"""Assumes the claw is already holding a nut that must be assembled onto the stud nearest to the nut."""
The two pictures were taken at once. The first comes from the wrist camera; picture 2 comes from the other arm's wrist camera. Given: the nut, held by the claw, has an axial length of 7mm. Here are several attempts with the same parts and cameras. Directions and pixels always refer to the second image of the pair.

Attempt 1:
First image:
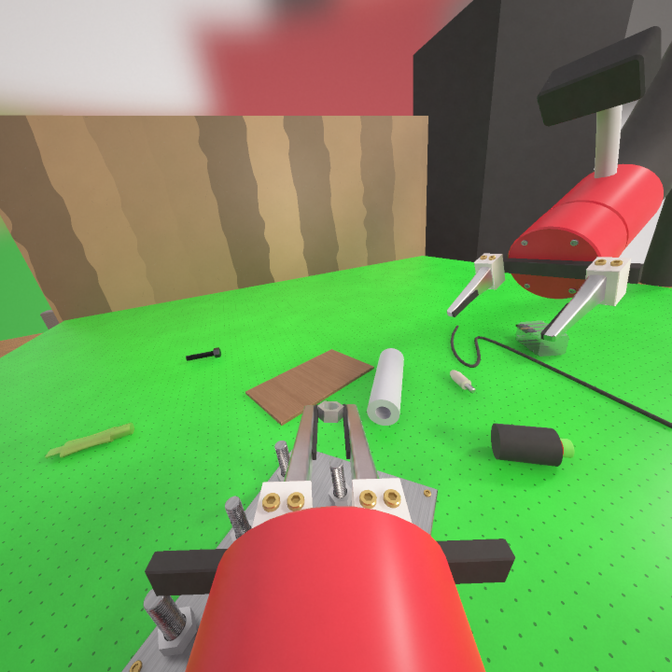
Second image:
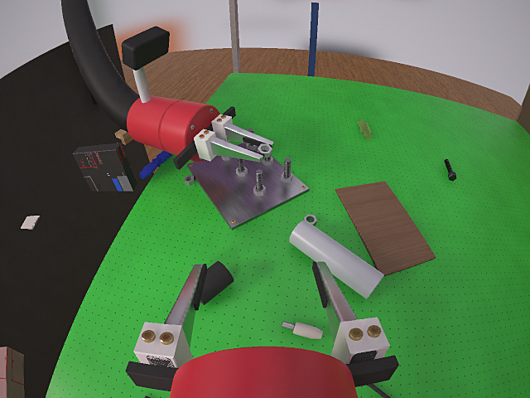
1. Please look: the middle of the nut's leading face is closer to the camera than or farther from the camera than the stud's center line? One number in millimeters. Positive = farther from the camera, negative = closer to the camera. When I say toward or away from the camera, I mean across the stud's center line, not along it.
-3
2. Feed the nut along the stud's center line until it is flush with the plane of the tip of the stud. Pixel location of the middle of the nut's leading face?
[264, 173]
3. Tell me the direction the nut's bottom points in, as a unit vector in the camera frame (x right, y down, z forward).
[-0.11, 0.51, 0.85]
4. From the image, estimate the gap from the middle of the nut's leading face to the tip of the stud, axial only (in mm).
27

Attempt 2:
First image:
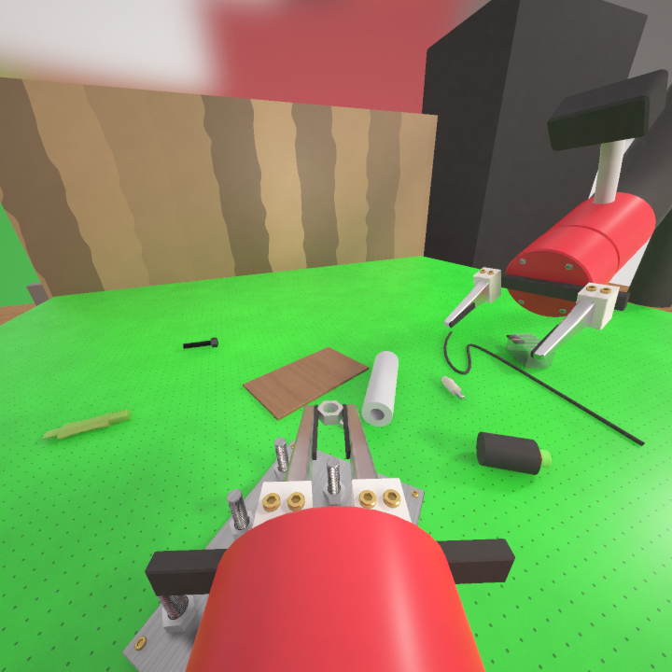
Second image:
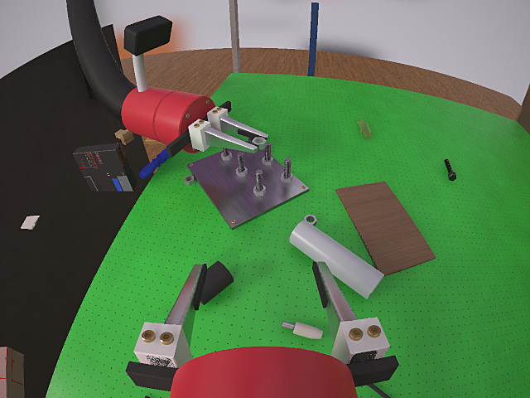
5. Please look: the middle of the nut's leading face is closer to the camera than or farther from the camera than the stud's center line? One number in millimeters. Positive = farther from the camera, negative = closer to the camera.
-1
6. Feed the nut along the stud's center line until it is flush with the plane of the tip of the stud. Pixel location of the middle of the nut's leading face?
[260, 172]
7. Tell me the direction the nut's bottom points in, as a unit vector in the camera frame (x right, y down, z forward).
[0.00, 0.68, 0.74]
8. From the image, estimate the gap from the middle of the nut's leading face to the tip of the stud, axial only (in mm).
34

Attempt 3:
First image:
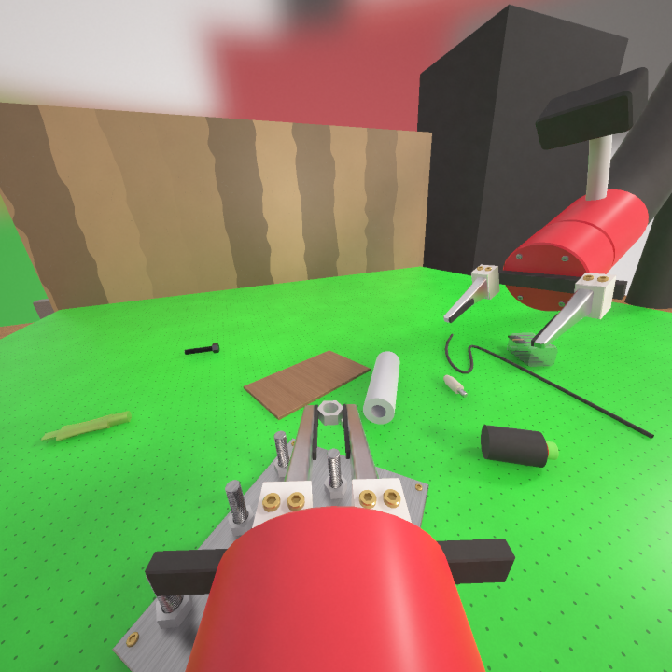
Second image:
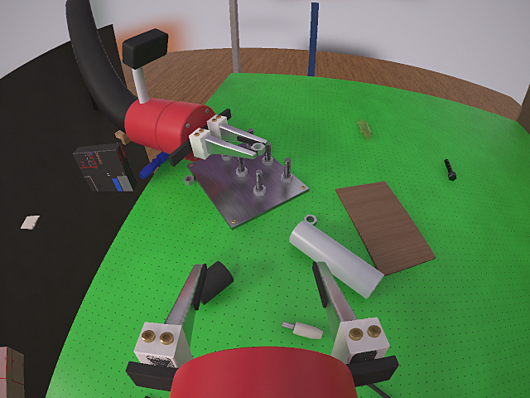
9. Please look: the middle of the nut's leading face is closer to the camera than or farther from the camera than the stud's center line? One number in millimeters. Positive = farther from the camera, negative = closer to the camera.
0
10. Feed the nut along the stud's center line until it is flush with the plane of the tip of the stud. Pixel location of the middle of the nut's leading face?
[259, 171]
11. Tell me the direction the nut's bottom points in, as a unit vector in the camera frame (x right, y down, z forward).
[0.05, 0.69, 0.73]
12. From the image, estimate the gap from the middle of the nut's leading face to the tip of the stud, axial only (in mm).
26

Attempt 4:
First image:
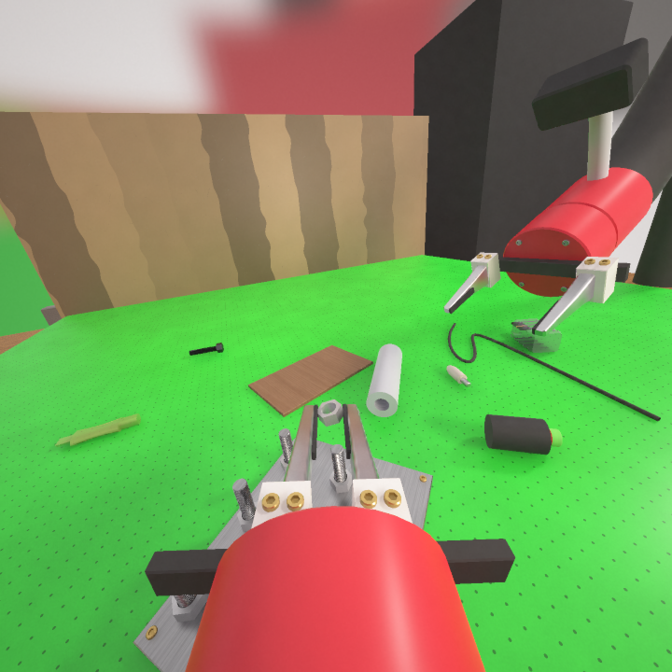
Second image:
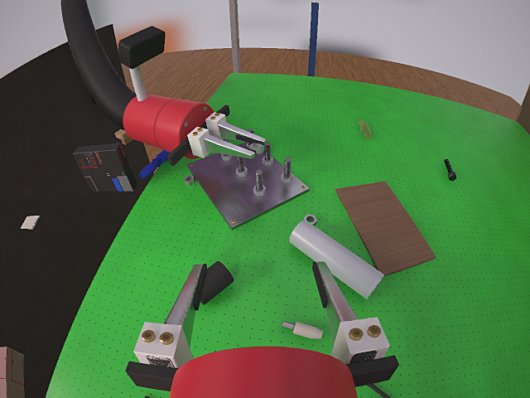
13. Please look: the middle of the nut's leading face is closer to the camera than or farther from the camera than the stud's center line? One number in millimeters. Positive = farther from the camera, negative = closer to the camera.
1
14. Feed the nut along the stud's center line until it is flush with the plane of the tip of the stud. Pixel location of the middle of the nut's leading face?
[257, 171]
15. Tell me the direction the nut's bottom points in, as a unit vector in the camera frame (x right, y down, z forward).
[-0.08, 0.82, 0.56]
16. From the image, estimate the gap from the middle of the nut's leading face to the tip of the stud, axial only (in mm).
26

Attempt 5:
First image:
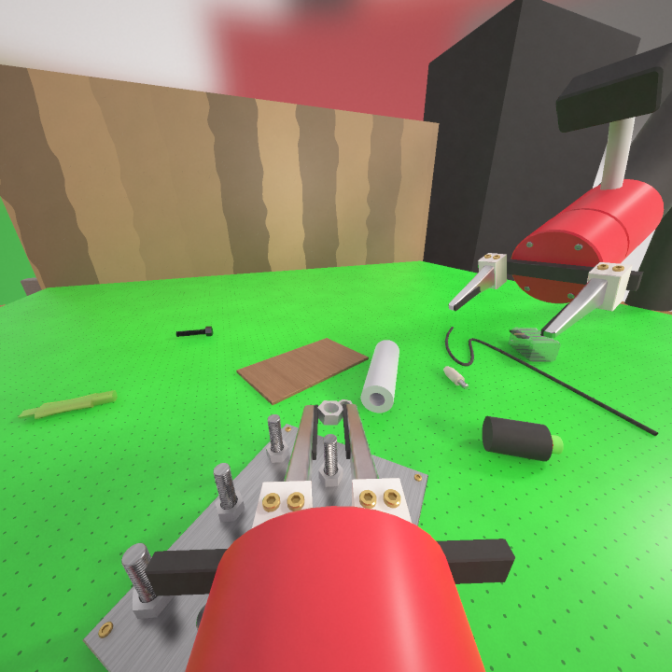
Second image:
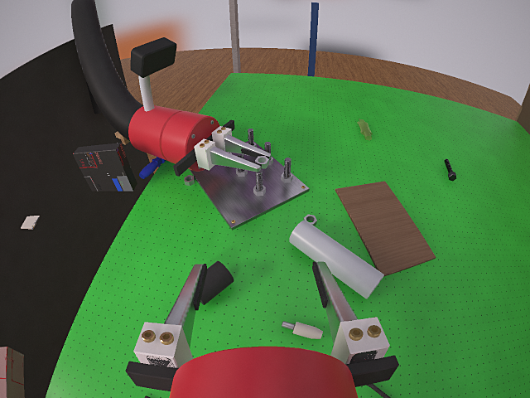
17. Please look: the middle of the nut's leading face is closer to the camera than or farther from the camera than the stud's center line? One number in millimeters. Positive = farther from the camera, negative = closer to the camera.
-2
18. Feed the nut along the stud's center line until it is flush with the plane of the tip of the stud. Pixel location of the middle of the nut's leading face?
[262, 172]
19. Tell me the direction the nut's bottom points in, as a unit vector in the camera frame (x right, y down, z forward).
[0.06, 0.63, 0.77]
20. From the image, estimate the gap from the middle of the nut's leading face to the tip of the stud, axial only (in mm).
11

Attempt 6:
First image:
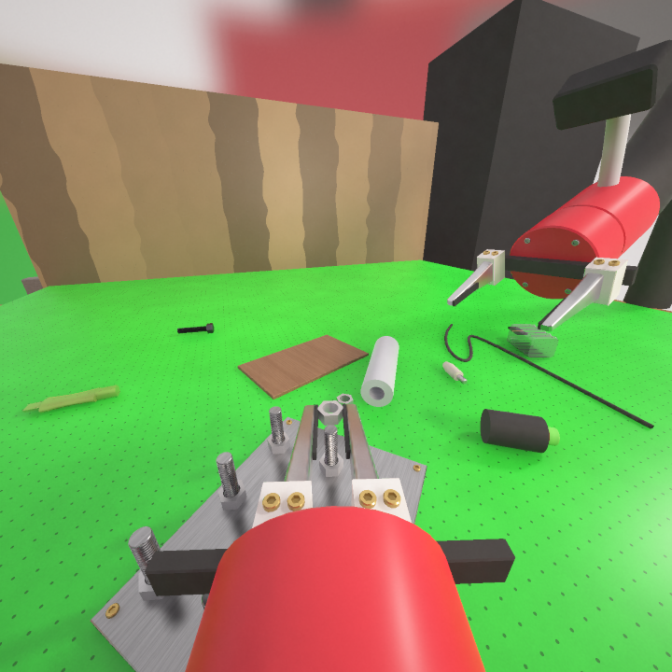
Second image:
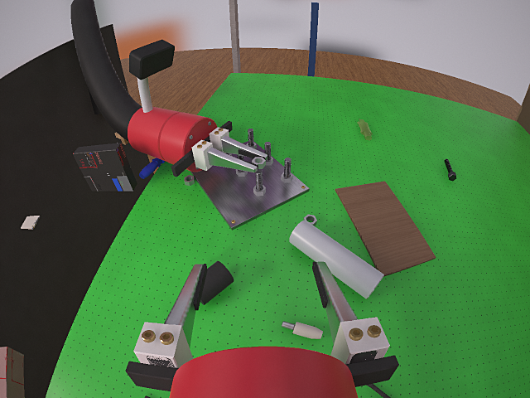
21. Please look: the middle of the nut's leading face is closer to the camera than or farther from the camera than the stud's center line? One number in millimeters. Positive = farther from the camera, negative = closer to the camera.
0
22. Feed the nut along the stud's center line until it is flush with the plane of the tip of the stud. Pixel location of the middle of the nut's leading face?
[259, 171]
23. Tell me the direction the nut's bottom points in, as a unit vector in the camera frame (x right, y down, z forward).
[0.01, 0.71, 0.71]
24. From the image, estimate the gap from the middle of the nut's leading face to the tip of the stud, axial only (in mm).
8
